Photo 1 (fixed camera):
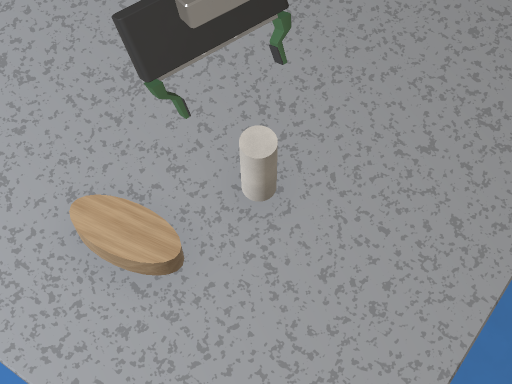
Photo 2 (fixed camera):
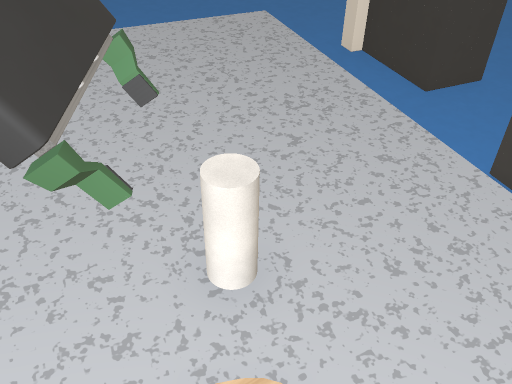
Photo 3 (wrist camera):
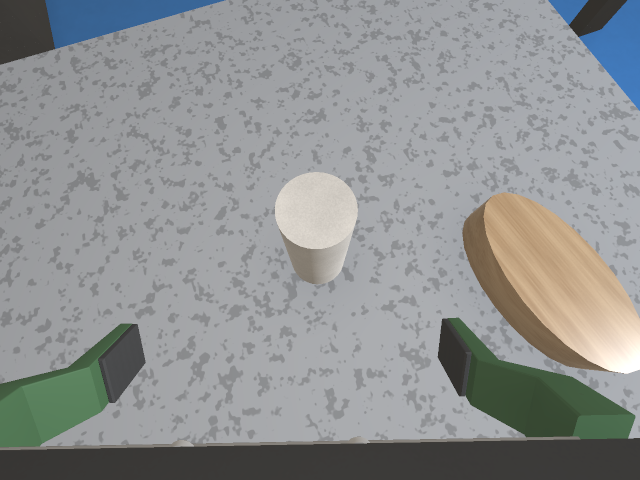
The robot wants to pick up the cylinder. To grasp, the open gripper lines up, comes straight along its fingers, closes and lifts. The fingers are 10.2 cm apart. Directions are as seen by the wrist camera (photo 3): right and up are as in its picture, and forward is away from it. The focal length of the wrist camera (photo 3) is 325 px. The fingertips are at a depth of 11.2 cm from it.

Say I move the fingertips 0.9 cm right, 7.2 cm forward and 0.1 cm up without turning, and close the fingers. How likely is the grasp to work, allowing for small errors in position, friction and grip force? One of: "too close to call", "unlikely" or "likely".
unlikely

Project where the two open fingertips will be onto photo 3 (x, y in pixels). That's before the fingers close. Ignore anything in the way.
[227, 301] and [407, 297]

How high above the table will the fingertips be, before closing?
3.5 cm
